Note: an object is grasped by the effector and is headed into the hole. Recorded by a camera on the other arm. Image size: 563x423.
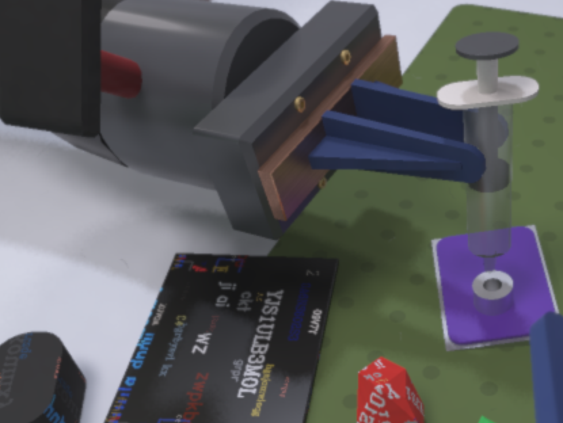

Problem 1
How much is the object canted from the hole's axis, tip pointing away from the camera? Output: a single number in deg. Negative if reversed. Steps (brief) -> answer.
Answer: Tip at (489, 269)
50 mm back along its center line: (488, 157)
If it were straight, that would be at (485, 167)
The difference has a component of 10.6 px away from the camera
At about 1.65 px/mm, that's 10.6 / 1.65 = 6.4 mm
Its rear end leans asin(6.4 / 50) = 7° that way, so its tip points towards the camera
Answer: -7
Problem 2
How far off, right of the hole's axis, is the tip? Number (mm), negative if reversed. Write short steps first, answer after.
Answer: Tip at (489, 269), hole at (492, 284)
Gap along the axis ≈ 8.4 mm
Pushed straight in, it lands at (490, 284)
Its miss has a component of 2.2 px left
Scale that way ≈ 2.34 px/mm
Offset = 2.2 / 2.34 = 0.9 mm
Answer: -0.9
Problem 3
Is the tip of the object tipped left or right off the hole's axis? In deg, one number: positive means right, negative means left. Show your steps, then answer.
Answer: Tip at (489, 269)
50 mm back along its center line: (488, 157)
If it were straight, that would be at (485, 167)
The difference has a component of 3.9 px right
At about 2.76 px/mm, that's 3.9 / 2.76 = 1.4 mm
Its rear end leans asin(1.4 / 50) = 2° that way, so its tip points left
Answer: -2
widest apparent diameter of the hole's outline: 19 px
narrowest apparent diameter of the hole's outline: 13 px
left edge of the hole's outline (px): (483, 285)
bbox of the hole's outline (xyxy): [483, 278, 502, 291]
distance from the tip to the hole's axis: 1.0 mm
